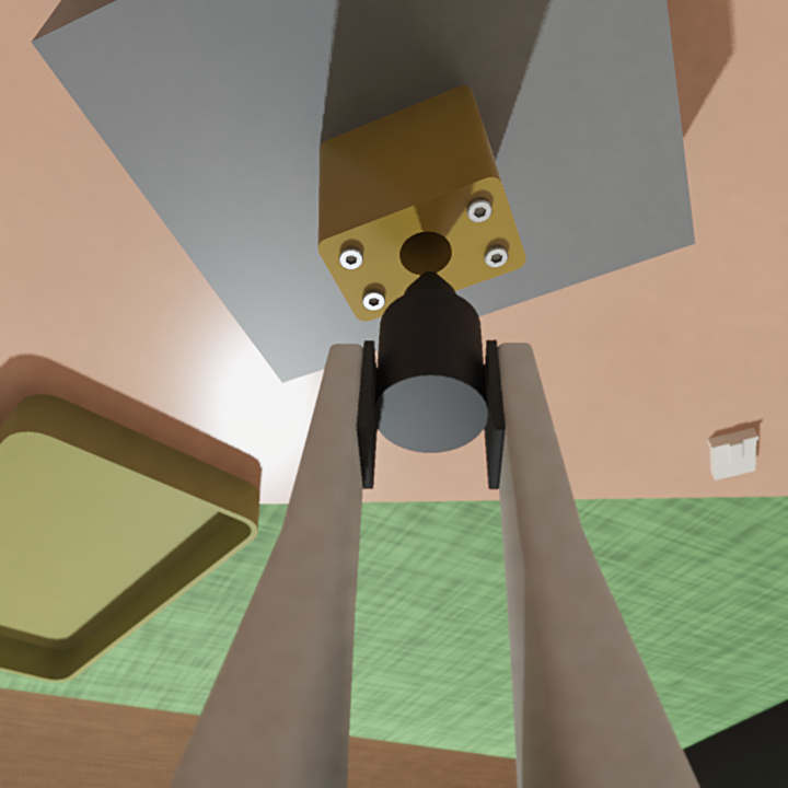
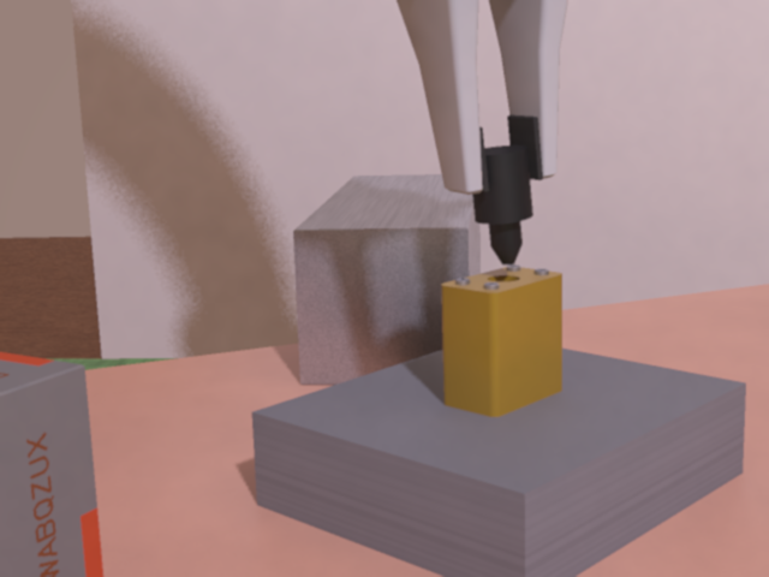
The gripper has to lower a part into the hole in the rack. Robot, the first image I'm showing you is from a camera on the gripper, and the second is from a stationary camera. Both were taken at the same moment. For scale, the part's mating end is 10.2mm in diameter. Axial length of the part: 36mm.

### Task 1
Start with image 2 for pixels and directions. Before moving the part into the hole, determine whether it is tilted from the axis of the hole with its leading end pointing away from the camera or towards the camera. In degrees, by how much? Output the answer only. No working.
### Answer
Away, 3°
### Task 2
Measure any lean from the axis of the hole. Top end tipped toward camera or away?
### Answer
toward
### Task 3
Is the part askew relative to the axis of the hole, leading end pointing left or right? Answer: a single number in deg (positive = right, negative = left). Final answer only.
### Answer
5
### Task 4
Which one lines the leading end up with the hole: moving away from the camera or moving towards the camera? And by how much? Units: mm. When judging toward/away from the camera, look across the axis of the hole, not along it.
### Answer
Away, 1.9 mm
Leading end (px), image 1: (429, 279)
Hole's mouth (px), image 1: (425, 253)
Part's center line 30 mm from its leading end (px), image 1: (430, 388)
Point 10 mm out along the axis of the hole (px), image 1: (430, 284)
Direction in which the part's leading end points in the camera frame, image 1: [0.03, -0.71, 0.70]
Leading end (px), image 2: (508, 263)
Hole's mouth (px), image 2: (503, 278)
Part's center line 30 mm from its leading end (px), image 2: (499, 170)
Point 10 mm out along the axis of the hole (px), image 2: (503, 247)
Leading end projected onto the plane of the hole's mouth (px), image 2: (508, 279)
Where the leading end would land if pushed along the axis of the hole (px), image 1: (427, 263)
